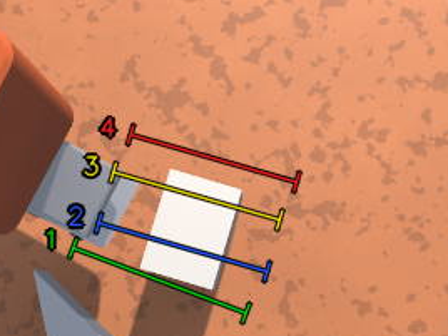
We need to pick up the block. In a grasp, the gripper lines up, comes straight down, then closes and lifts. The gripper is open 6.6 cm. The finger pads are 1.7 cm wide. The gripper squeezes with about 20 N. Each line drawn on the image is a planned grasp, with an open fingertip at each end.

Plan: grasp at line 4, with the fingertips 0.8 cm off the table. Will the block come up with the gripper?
No
